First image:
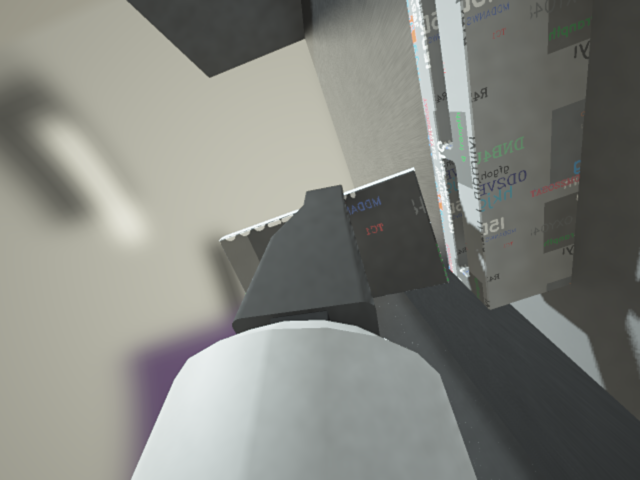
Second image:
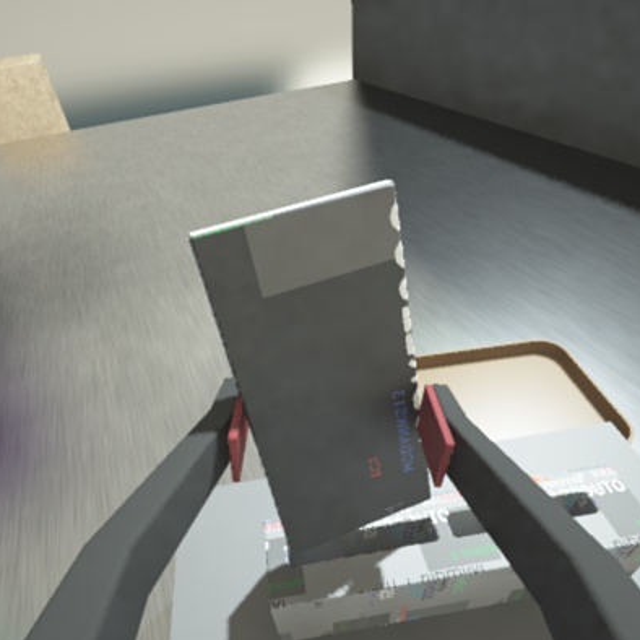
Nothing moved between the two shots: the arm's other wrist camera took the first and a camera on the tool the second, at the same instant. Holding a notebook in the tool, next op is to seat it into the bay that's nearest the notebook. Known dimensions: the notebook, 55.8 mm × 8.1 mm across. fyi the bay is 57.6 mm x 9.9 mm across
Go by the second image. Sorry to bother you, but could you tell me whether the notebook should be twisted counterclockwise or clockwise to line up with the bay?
Clockwise

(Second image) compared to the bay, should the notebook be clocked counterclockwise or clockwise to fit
clockwise

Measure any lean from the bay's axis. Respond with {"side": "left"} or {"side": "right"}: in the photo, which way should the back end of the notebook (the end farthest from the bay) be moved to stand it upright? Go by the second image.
{"side": "right"}

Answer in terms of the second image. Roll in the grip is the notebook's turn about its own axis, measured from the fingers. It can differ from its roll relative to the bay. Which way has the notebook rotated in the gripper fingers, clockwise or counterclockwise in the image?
Counterclockwise

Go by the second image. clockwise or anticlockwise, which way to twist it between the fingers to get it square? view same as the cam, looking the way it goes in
clockwise

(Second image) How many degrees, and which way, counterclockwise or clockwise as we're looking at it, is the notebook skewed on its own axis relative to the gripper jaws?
18 degrees counterclockwise

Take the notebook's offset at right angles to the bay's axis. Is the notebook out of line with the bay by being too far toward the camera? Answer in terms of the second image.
No

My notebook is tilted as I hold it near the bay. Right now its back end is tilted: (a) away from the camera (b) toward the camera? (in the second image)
a
